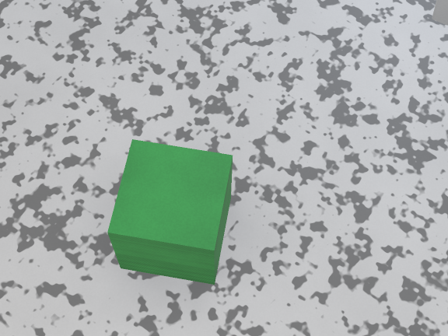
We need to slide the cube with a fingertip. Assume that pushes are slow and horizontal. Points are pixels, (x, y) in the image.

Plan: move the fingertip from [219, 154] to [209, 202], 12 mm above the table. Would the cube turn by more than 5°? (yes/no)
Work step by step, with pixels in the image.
In the image, it goes mostly down.
The center of mass is at [174, 213]. Projected to the push's height, it's at [175, 222].
The push's line passes right of the center of mass.
Pushing down, right of the center of mass, turns it clockwise.
Answer: yes
